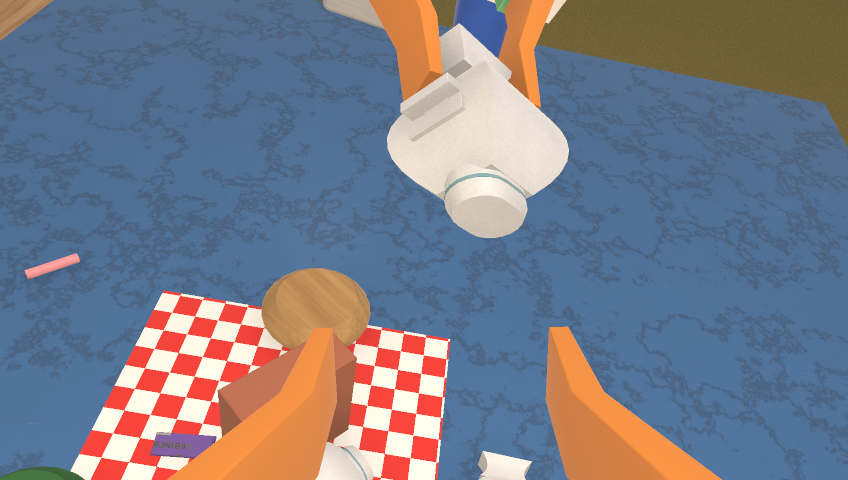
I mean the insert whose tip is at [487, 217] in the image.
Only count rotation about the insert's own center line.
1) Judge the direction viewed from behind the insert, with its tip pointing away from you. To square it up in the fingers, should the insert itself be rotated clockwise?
Yes

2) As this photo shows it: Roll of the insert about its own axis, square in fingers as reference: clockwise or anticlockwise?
Clockwise

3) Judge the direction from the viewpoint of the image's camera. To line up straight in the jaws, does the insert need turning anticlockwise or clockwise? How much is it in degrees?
23° anticlockwise

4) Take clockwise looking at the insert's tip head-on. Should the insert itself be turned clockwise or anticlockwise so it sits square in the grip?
Anticlockwise
